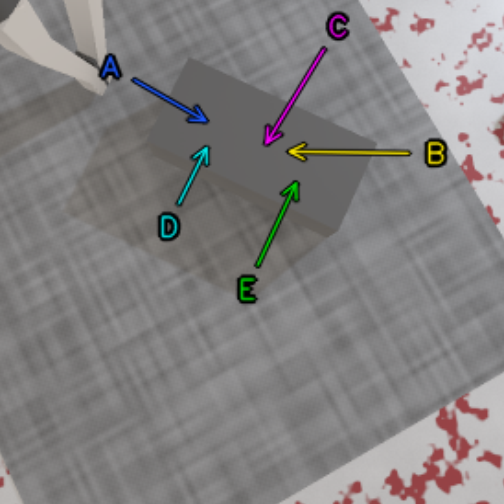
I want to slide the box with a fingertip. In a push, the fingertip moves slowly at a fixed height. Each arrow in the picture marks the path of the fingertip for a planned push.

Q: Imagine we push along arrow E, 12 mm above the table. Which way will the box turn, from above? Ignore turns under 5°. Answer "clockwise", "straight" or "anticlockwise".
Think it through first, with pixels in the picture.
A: The push goes from [257, 265] to [295, 183].
In the picture, it goes mostly up.
The center of mass is at [260, 150].
The push's line passes right of the center of mass.
Pushing up, right of the center of mass, turns it counterclockwise.
Answer: anticlockwise
